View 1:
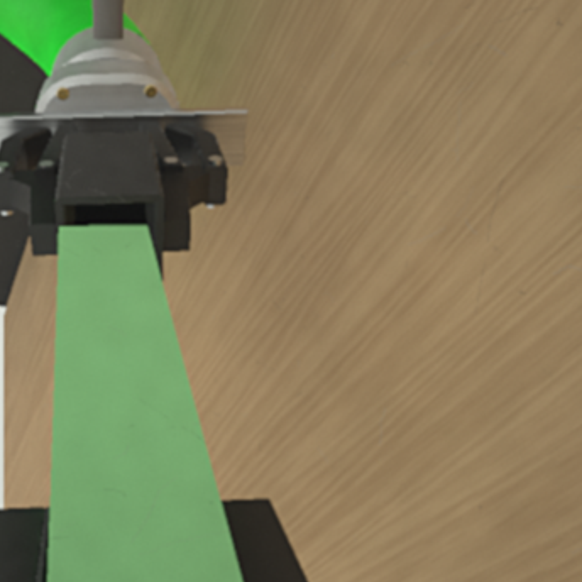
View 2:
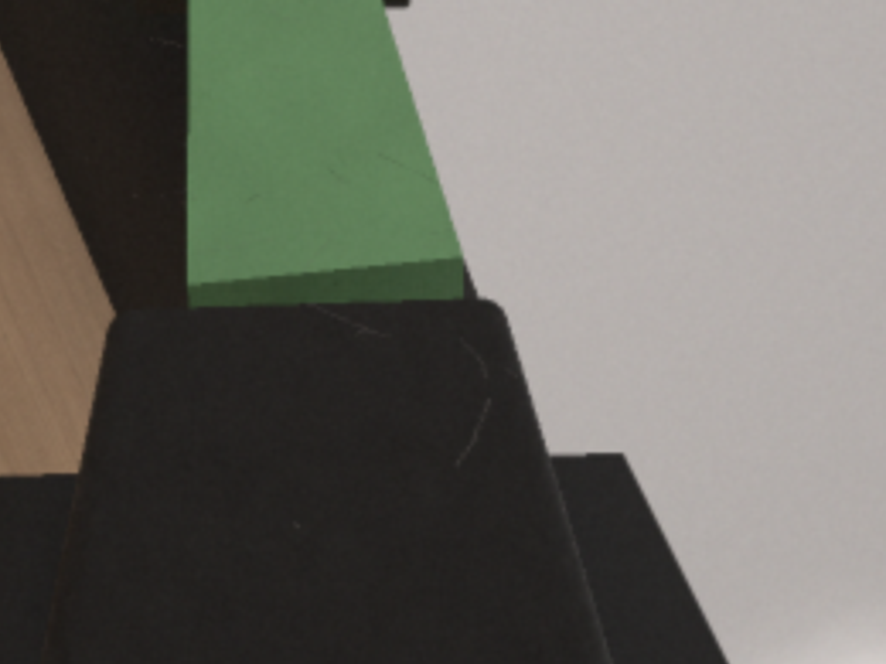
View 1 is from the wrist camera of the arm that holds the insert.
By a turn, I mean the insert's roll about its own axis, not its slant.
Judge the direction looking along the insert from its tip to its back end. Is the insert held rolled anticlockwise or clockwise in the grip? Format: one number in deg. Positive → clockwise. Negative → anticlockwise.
-3

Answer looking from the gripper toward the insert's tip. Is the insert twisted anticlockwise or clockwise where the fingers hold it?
clockwise

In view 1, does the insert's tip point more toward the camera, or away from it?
away
